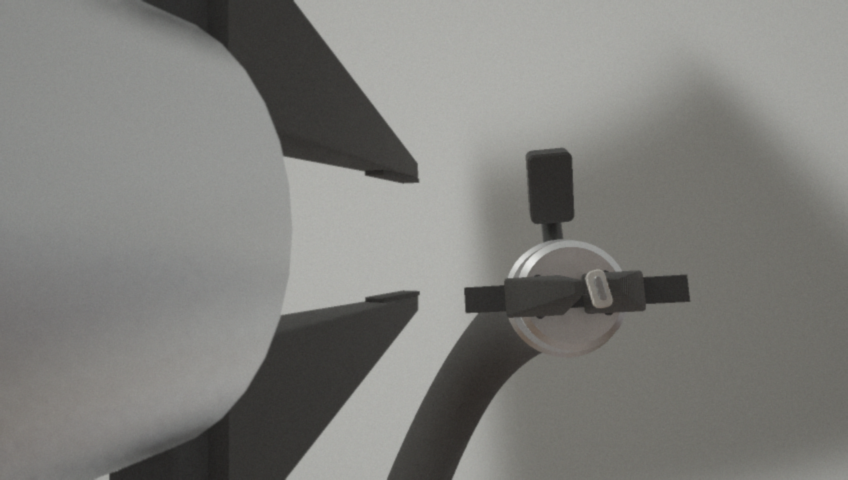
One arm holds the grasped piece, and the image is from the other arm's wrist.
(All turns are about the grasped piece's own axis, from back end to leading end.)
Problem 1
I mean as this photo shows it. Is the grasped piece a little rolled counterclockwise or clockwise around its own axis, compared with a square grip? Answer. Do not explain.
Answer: Counterclockwise
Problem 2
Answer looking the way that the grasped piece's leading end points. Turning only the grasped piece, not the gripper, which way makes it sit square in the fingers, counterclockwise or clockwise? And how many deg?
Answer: 11.2° counterclockwise
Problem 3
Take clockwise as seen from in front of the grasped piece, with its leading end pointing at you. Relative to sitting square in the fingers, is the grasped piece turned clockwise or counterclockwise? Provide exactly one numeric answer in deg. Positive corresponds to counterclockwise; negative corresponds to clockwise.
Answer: 11.2
